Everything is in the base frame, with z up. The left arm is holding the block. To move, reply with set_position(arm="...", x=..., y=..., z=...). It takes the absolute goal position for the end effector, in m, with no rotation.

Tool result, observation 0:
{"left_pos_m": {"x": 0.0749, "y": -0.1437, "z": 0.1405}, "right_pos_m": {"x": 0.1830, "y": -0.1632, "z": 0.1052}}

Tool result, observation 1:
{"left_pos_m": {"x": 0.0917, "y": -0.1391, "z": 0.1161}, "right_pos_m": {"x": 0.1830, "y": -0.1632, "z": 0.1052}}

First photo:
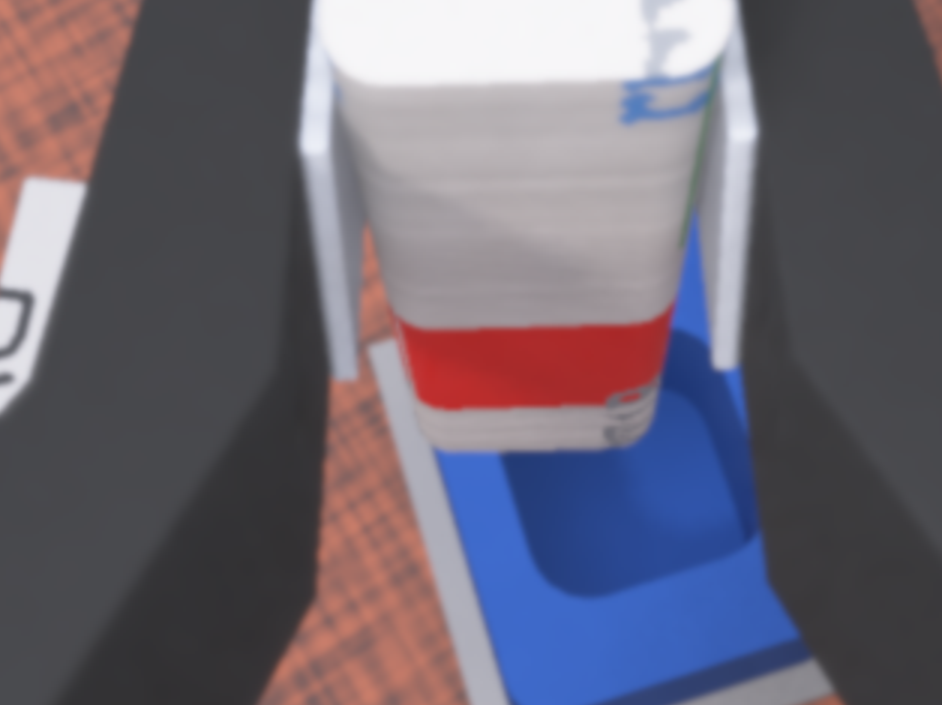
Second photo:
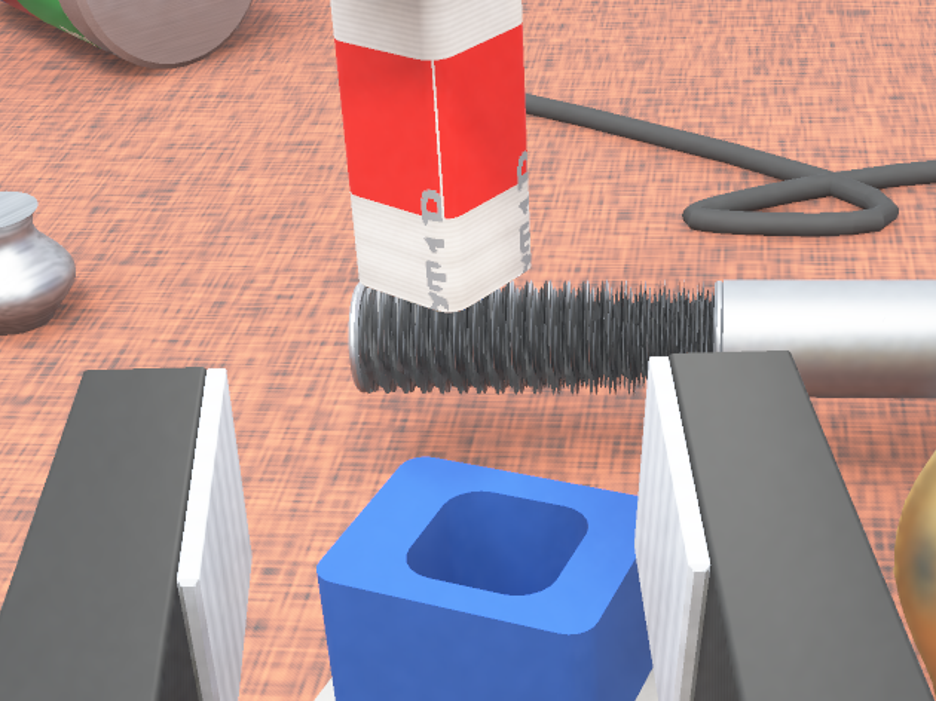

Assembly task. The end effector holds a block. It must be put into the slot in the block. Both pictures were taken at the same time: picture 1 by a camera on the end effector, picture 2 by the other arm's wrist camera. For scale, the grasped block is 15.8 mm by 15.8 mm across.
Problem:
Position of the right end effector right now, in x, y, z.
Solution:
{"x": 0.1830, "y": -0.1632, "z": 0.1052}
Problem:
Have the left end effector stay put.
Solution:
set_position(arm="left", x=0.0917, y=-0.1391, z=0.1161)
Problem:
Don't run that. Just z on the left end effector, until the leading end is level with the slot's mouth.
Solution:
set_position(arm="left", x=0.0917, y=-0.1391, z=0.0723)
